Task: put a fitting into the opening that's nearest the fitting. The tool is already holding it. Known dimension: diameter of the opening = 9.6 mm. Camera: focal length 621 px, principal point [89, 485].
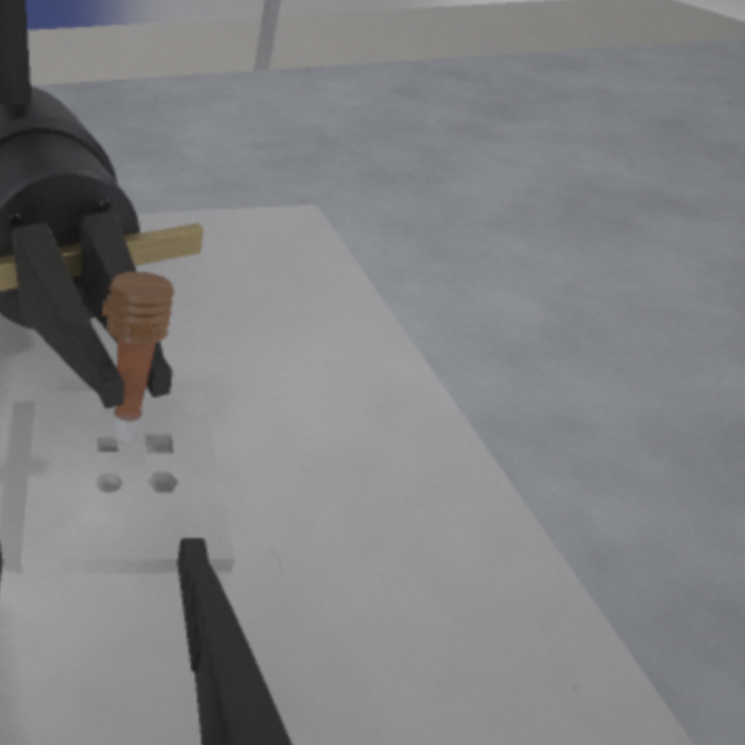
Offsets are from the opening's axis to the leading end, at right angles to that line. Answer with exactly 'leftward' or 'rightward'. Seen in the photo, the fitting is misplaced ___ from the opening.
rightward
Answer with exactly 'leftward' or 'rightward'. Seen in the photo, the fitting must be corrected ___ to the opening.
leftward
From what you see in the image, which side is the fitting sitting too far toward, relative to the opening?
The right
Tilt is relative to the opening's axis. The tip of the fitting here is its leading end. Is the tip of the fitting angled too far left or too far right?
Too far left
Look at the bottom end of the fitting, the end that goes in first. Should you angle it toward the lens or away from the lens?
away
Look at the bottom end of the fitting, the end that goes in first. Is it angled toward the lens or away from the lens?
toward
